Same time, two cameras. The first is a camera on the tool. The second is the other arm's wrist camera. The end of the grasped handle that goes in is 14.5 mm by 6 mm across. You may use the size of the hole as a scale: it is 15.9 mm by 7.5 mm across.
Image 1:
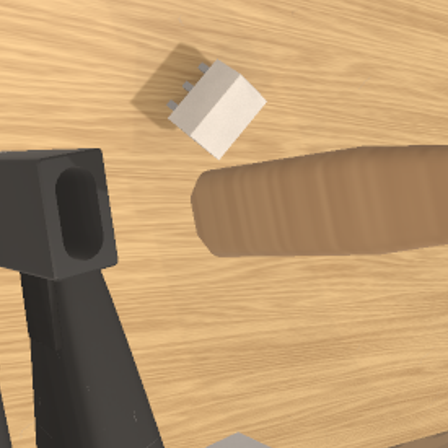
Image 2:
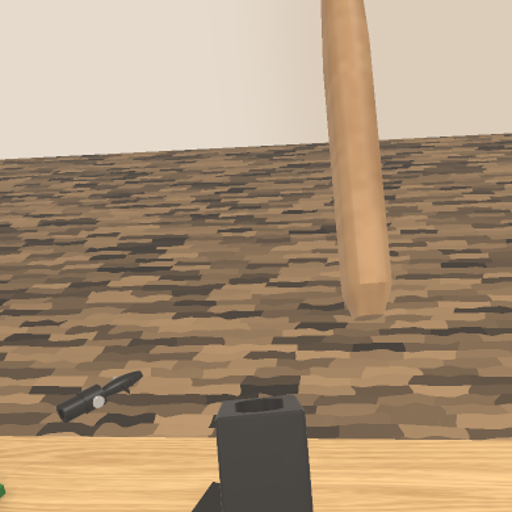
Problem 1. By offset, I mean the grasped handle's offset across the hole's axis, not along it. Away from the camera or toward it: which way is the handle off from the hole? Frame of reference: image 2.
toward
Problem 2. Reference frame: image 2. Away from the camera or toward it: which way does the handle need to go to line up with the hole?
away
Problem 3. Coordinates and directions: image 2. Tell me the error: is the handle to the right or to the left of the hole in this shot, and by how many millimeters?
To the right, 16.8 millimeters
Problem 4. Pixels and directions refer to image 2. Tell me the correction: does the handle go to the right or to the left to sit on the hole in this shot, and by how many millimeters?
To the left, 16.8 millimeters
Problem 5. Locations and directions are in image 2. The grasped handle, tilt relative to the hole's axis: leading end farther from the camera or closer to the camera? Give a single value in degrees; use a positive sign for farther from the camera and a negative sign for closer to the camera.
-5
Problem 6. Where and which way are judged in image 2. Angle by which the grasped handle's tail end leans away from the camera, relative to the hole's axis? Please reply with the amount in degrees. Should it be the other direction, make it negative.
5
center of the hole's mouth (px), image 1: (79, 213)
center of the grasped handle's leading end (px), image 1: (202, 214)
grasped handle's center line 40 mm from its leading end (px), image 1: (375, 199)
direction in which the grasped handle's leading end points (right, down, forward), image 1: [-0.61, 0.13, 0.78]
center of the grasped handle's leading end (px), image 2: (368, 317)
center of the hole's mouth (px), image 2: (259, 404)
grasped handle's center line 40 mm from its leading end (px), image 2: (345, 54)
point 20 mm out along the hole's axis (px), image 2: (248, 268)
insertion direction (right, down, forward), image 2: [0.08, 1.00, -0.02]
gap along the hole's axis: 11.4 mm
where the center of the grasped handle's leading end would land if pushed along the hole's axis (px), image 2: (375, 396)
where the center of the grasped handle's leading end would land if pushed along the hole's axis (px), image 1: (165, 211)
